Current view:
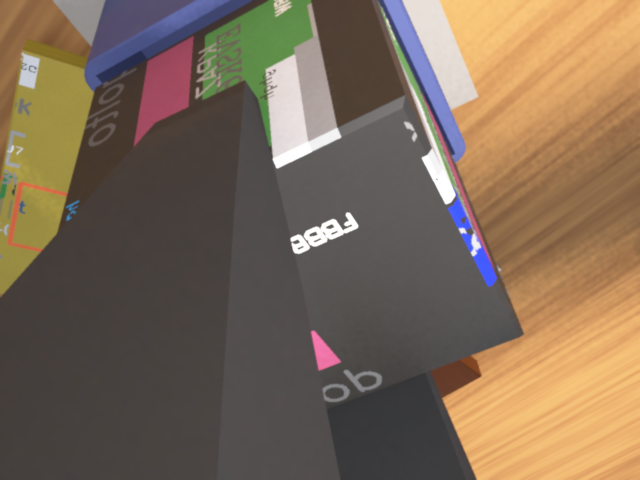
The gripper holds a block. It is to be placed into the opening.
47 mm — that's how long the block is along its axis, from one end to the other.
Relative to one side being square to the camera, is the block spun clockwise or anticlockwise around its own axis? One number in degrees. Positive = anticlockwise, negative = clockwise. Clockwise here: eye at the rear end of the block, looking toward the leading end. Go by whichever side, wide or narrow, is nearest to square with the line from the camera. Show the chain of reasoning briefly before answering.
Across its leading end, its midline runs from (182, 179) to (405, 68)
Square to the camera, that would run from (162, 140) to (415, 112)
So it's rolled about 23° anticlockwise
Answer: 23
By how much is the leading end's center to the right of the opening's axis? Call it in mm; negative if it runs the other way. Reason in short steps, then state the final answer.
Leading end at (289, 126), opening at (289, 117)
Gap along the axis ≈ 3.2 mm
Pushed straight in, it lands at (288, 117)
Its miss has a component of 1.1 px to the left
Scale that way ≈ 5.02 px/mm
Offset = 1.1 / 5.02 = 0.2 mm
Answer: -0.2
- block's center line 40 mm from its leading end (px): (306, 273)
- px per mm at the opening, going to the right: 5.0
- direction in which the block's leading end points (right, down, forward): [-0.10, -0.68, 0.72]
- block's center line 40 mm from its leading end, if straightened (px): (306, 273)
